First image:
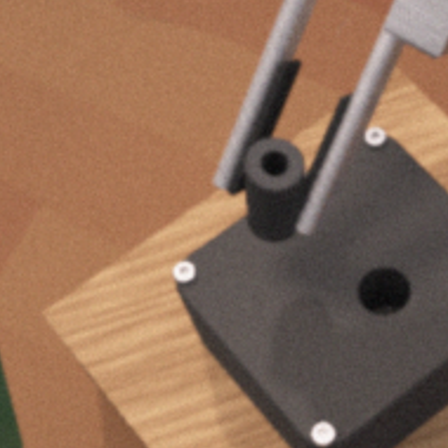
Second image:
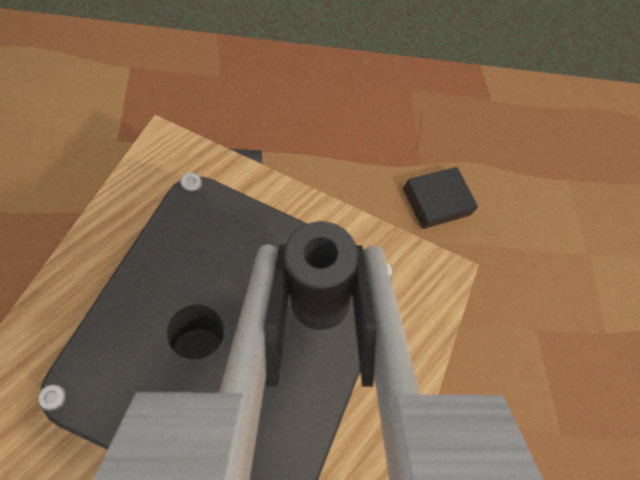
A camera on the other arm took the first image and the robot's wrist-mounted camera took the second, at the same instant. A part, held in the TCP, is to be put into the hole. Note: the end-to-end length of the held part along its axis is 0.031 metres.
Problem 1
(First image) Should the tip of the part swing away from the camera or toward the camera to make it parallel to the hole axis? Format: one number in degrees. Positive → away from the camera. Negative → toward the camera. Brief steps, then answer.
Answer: Tip at [273, 217]
30 mm back along its center line: [274, 166]
If it were straight, that would be at [258, 157]
The difference has a component of 10.7 px toward the camera
At about 3.27 px/mm, that's 10.7 / 3.27 = 3.3 mm
Its upper end leans asin(3.3 / 30) = 6° that way, so its tip points away from the camera
Final answer: -6

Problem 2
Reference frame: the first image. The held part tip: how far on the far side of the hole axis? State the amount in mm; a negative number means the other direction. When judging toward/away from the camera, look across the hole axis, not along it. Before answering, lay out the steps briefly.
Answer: The first image: tip at [273, 217], hole at [384, 291]
The second image: tip at [320, 301], hole at [195, 331]
Let g be the gap along the axis, d the offset away from the first image's camera, and s the offset to the right in the first image
s ≈ -28.0 mm
In the first image it looks 23.7 mm out along the axis: 0.46 g + 0.89 d + 0.08 s = 23.7
In the second image it looks 2.8 mm out along the axis: 0.27 g - 0.87 d - 0.42 s = 2.8
Solving: g = 22.8 mm, d = 17.4 mm
Final answer: 17.4

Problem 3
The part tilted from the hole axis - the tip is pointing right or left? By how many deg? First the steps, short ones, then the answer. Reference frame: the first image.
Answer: Tip at [273, 217]
30 mm back along its center line: [274, 166]
If it were straight, that would be at [258, 157]
The difference has a component of 14.8 px right
At about 3.86 px/mm, that's 14.8 / 3.86 = 3.8 mm
Its upper end leans asin(3.8 / 30) = 7° that way, so its tip points left
Final answer: left, 7°

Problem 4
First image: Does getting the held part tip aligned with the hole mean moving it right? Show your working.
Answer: Tip at [273, 217], hole at [384, 291]
Gap along the axis ≈ 23.2 mm
Pushed straight in, it lands at [284, 256]
Its miss has a component of 92.3 px left
Scale that way ≈ 3.3 px/mm
Offset = 92.3 / 3.3 = 28.0 mm
Final answer: yes

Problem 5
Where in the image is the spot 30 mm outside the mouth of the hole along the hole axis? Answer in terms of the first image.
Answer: [379, 241]

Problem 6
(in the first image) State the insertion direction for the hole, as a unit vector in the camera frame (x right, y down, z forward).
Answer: [0.01, 0.34, 0.94]

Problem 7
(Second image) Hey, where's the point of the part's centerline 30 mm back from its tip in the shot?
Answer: [320, 255]

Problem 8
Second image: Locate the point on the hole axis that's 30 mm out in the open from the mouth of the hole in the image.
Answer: [191, 298]

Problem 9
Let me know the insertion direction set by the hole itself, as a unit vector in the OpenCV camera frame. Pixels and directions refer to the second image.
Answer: [-0.17, 0.41, 0.90]

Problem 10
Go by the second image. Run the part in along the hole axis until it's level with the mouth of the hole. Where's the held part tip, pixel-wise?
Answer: [307, 325]
